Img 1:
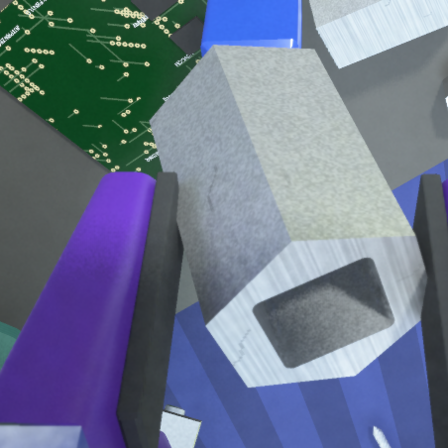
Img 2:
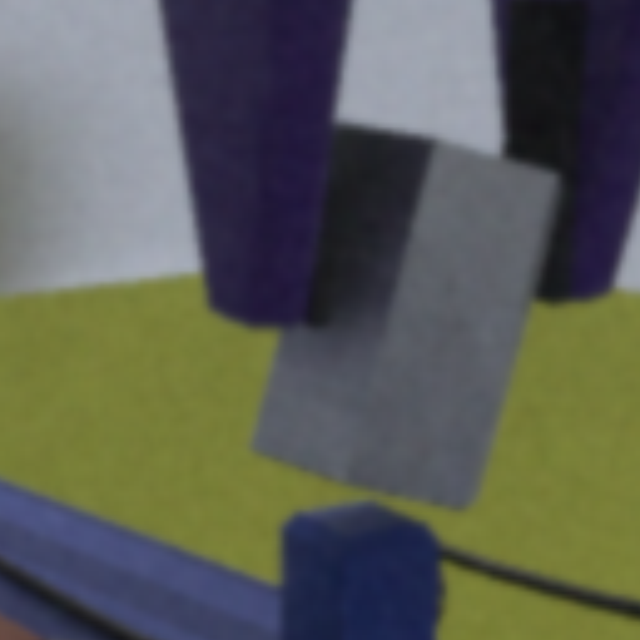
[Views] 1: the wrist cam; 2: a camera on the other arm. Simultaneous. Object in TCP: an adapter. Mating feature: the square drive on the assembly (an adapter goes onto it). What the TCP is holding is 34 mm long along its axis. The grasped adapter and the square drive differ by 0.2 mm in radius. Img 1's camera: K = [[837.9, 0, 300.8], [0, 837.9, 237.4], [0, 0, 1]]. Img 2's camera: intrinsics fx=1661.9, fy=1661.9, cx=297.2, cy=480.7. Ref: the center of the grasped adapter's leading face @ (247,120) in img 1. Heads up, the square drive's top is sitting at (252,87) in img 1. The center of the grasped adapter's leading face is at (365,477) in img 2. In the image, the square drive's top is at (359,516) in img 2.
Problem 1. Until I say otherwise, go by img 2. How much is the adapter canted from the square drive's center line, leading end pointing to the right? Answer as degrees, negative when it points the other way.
-14

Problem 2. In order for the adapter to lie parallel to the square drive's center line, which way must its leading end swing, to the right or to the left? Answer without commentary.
Right

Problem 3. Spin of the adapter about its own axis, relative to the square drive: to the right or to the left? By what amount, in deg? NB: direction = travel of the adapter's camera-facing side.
Right, 15°

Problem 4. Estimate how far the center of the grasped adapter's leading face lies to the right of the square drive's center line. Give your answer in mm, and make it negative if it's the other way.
0.5

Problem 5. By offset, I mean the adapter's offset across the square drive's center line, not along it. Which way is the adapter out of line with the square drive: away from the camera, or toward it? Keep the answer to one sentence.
It is out of line toward the camera.

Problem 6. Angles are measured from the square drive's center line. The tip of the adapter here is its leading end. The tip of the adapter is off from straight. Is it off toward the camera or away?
toward

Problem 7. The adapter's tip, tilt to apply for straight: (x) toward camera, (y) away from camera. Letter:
y

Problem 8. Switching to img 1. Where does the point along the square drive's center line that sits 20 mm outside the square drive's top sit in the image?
(244,192)

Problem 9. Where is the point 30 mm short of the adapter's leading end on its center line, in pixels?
(315,288)

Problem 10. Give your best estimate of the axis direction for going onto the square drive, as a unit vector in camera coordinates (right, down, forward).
[0.00, -0.73, 0.68]

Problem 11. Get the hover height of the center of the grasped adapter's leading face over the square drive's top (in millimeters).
4.8 mm

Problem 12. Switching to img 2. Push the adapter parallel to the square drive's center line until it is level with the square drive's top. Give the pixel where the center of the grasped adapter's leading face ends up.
(364,521)

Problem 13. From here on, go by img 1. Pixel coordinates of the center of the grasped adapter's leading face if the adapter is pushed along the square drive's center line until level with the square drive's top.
(249,97)

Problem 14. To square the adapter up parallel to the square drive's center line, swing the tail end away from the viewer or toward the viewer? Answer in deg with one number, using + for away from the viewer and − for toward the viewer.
2
